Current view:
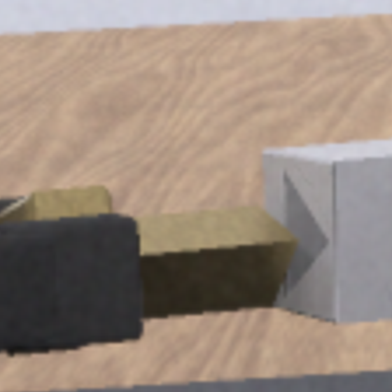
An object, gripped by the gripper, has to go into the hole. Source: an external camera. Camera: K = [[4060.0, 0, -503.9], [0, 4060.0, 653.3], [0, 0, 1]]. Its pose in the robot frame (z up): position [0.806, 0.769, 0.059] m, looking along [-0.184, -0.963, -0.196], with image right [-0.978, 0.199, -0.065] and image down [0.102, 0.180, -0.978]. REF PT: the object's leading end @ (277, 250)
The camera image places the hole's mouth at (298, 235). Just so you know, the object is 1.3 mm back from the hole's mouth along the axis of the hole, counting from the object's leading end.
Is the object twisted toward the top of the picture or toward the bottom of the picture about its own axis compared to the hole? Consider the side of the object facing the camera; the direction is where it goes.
Up
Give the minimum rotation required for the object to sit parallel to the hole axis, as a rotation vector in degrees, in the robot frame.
[0, 0, 0]
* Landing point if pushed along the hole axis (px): (286, 249)
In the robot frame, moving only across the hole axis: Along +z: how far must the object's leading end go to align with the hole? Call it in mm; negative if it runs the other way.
2
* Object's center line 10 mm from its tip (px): (202, 258)
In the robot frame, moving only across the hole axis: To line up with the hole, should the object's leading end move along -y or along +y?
+y
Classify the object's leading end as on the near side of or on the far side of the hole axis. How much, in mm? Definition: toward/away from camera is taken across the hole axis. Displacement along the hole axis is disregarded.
4 mm to the far side
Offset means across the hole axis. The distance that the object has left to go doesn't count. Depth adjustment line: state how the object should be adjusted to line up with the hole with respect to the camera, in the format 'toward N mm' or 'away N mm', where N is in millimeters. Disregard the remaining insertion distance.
toward 4 mm
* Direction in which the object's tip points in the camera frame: [0.98, -0.11, 0.19]
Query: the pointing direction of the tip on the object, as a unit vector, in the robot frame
[-1.00, -0.01, 0.01]
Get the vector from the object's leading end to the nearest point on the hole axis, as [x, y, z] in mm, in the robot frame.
[0.0, 4.0, 2.1]
